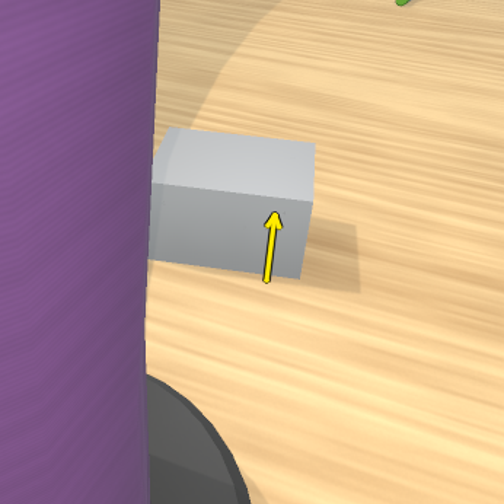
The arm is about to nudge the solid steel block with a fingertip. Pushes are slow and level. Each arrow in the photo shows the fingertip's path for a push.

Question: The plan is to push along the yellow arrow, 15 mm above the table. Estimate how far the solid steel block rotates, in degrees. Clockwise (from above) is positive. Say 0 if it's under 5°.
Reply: -31
